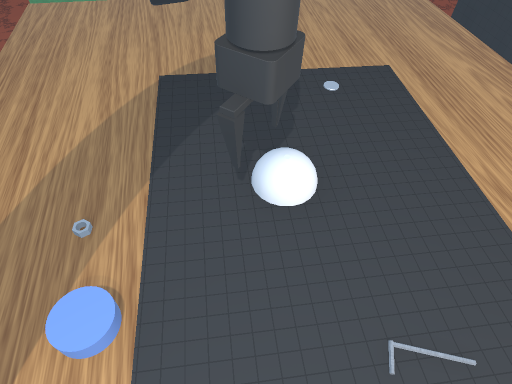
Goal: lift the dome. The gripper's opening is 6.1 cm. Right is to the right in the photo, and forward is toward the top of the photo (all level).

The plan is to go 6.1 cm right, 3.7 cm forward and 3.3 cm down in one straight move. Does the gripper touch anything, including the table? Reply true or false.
true
